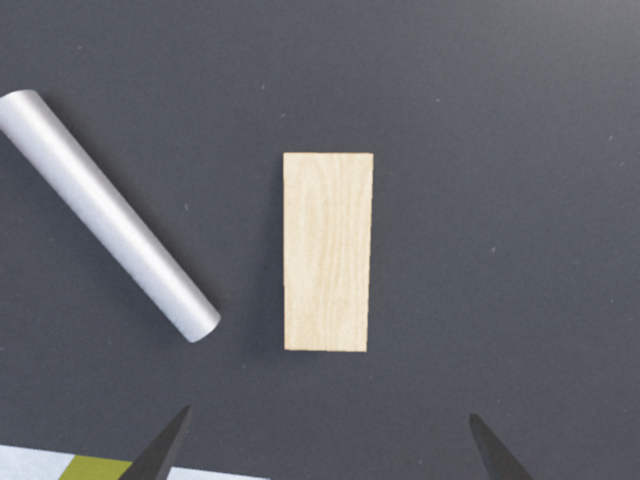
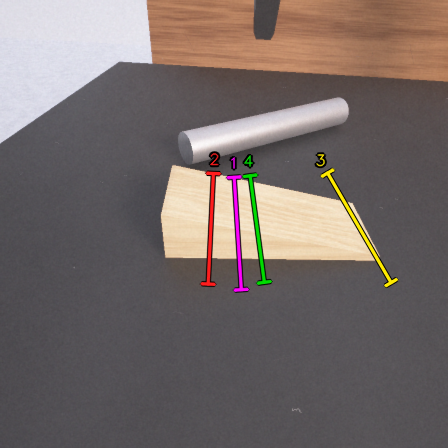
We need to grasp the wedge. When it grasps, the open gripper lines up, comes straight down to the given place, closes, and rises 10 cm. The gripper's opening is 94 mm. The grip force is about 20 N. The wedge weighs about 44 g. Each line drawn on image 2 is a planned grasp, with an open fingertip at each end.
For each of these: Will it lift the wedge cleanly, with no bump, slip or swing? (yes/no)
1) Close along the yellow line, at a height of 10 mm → no
